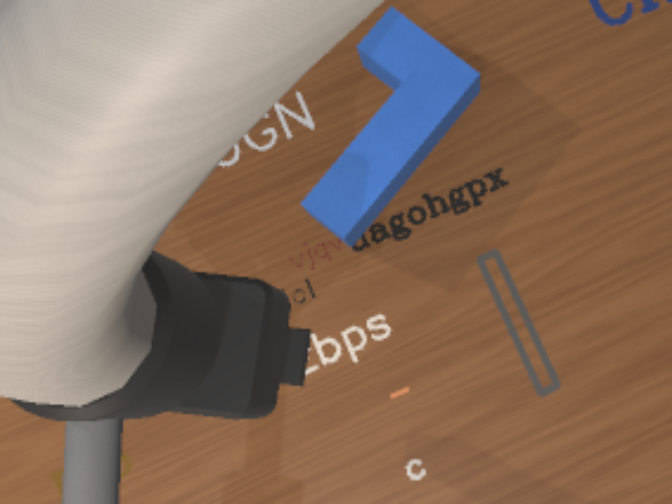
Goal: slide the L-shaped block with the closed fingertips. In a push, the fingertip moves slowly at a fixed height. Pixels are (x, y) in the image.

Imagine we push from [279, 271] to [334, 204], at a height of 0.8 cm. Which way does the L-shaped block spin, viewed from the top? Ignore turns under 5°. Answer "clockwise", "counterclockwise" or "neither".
neither
